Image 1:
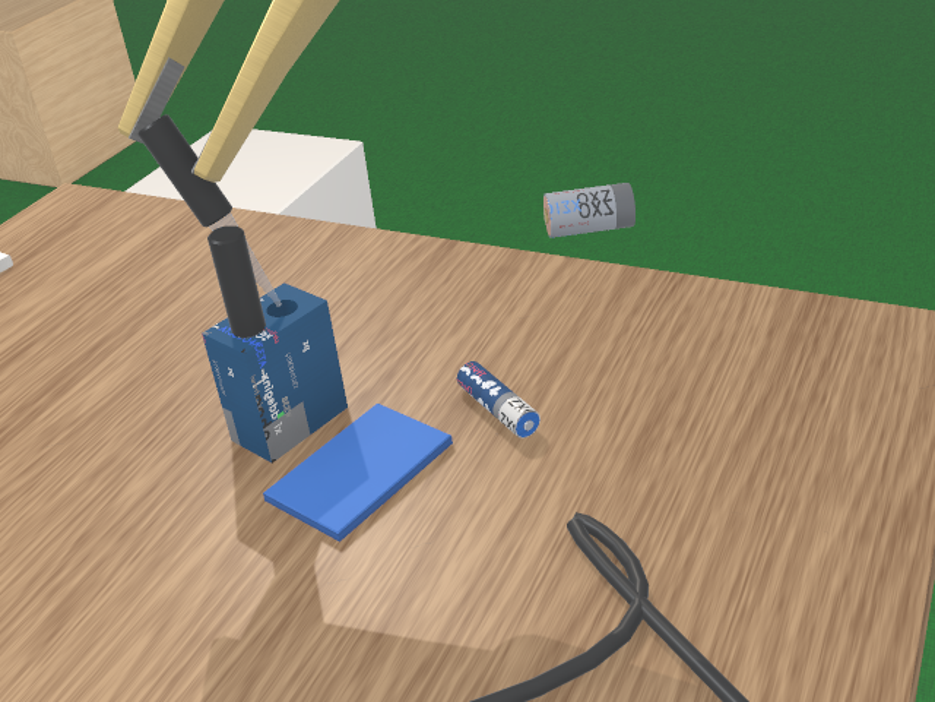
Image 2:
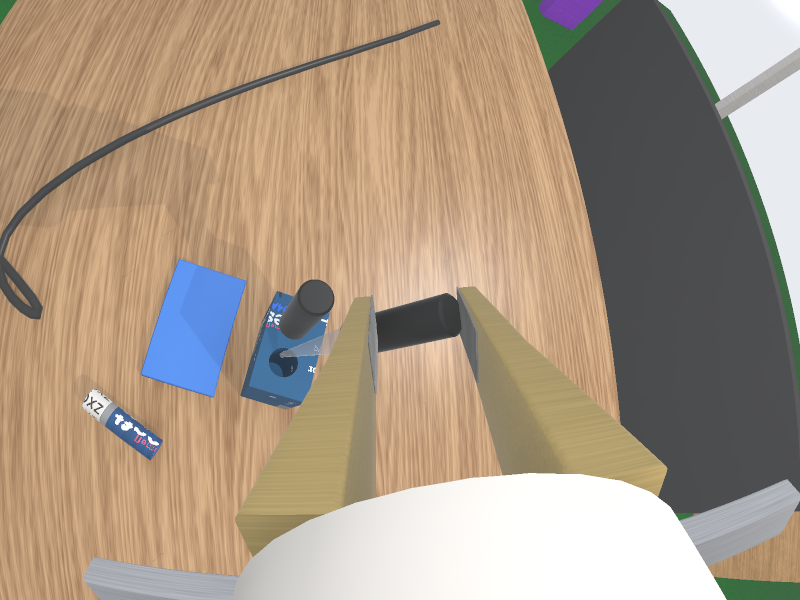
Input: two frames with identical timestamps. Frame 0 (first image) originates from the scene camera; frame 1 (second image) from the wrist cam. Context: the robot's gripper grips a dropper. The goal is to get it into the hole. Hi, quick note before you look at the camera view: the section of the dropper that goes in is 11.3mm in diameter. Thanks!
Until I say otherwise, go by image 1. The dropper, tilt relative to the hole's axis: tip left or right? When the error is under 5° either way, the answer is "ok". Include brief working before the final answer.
Tip at [279, 305]
50 mm back along its center line: [213, 211]
If it were straight, that would be at [257, 205]
The difference has a component of 44.5 px left
At about 2.39 px/mm, that's 44.5 / 2.39 = 18.6 mm
Its back end leans asin(18.6 / 50) = 22° that way, so its tip points right
=> Right
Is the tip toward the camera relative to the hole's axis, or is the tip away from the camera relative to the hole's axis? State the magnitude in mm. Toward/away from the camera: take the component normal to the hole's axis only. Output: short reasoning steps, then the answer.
Image 1: tip at [279, 305], hole at [282, 308]
Image 2: tip at [281, 355], hole at [283, 362]
Let g be the gap along the axis, d the offset away from image 1's camera, and s the offset to the right in image 1
s ≈ -0.7 mm
In image 1 it looks 1.6 mm out along the axis: 0.86 g + 0.52 d = 1.6
In image 2 it looks -3.2 mm across the axis (down is positive): 1.0 d - 0.09 s = -3.2
Solving: g = 3.8 mm, d = -3.3 mm
=> Toward, 3.3 mm
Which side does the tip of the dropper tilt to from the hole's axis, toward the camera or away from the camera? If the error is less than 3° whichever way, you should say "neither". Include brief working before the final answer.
If it were straight, the dropper would be seen about 59° from end-on
It's seen about 78° from end-on
Its back end leans 78 - 59 = 19° away from the camera, so its tip points toward the camera
=> Toward
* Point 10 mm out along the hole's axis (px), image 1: [277, 289]
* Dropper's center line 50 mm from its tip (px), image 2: [357, 337]
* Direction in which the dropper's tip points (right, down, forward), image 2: [-0.79, 0.22, 0.58]
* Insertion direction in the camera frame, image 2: [-0.40, 0.28, 0.87]
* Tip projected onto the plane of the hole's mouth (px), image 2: [280, 356]
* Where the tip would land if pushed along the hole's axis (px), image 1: [281, 312]
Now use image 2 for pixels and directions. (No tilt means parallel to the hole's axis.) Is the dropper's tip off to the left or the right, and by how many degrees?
The left, 28°
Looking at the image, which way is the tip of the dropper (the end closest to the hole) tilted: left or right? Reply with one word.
left
